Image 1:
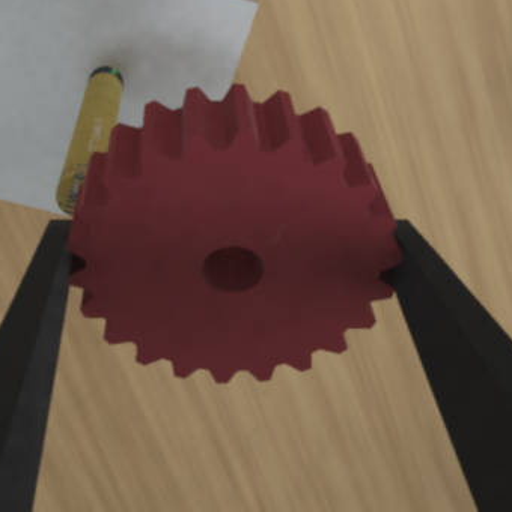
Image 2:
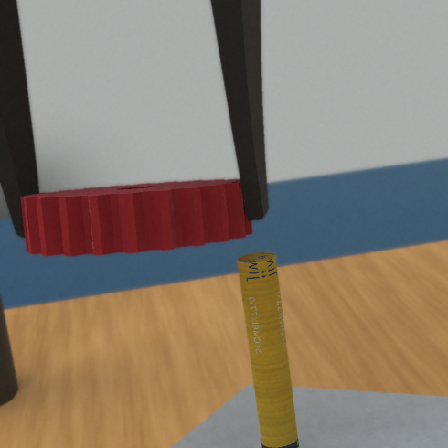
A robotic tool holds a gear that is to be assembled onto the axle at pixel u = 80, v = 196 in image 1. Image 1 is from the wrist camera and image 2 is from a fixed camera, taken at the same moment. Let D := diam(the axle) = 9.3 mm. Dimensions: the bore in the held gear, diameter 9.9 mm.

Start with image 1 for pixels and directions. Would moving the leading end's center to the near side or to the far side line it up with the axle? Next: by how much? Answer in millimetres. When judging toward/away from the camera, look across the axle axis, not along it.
2.4 mm to the far side
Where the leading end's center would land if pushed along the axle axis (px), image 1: (224, 191)
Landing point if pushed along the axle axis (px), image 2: (146, 266)
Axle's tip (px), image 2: (256, 257)
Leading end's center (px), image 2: (142, 241)
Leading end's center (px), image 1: (227, 211)
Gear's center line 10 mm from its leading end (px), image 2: (138, 200)
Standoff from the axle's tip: 6.3 mm
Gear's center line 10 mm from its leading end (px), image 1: (231, 255)
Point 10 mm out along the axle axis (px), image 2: (251, 217)

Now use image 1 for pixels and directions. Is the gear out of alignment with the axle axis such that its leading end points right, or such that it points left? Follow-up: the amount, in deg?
0.7° right

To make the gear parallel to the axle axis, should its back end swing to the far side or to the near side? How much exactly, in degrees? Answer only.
7.8° to the near side

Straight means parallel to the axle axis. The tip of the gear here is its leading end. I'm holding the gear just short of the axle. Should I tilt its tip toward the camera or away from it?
Away from the camera.
